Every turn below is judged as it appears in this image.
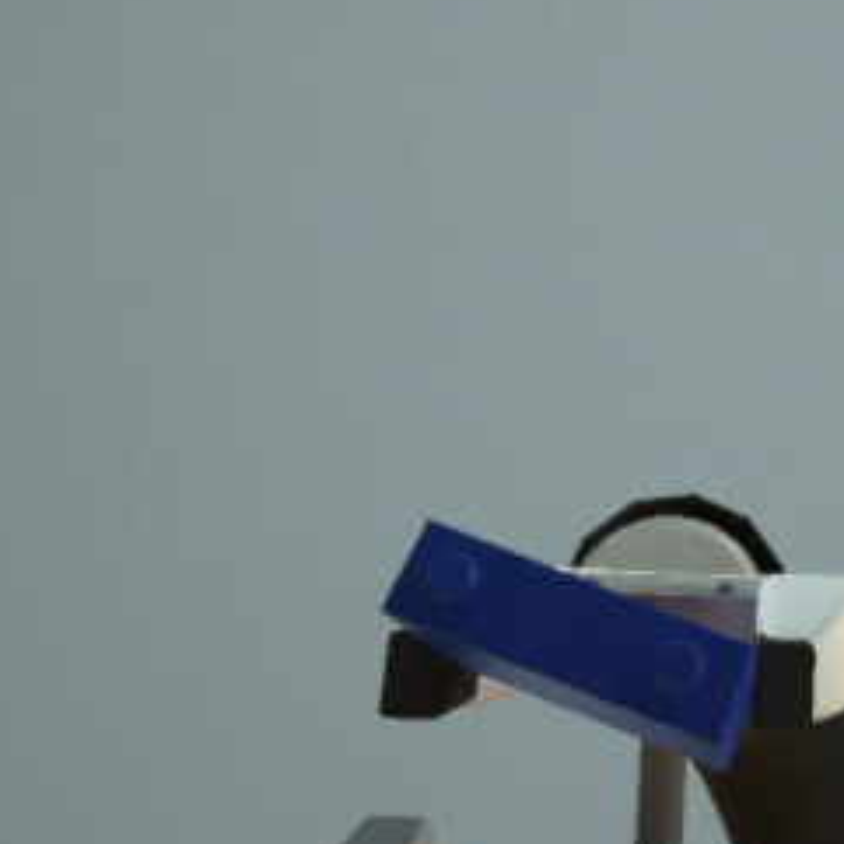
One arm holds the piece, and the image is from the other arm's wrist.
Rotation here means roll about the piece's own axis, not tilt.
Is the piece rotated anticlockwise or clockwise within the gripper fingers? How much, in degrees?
clockwise, 19 deg

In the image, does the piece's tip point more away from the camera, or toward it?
toward
